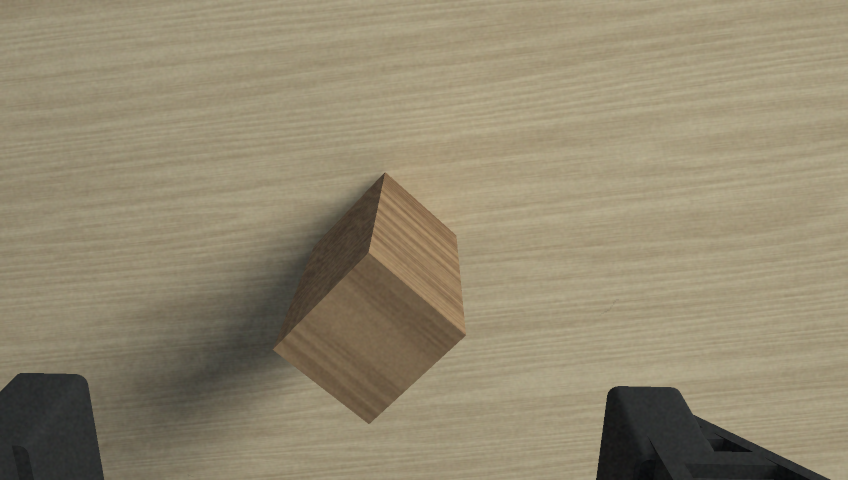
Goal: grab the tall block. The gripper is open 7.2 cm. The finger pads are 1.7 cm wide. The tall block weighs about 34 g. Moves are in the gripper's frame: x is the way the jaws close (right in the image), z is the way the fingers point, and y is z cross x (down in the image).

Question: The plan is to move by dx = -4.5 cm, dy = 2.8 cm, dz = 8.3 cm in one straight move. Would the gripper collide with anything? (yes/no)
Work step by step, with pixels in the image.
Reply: Path of the gripper's tip: (348, 437) to (211, 328)
Height above the table: 11.6 cm to 3.3 cm
After 6.6 cm, a finger hits the tall block at (446, 321).
Answer: yes
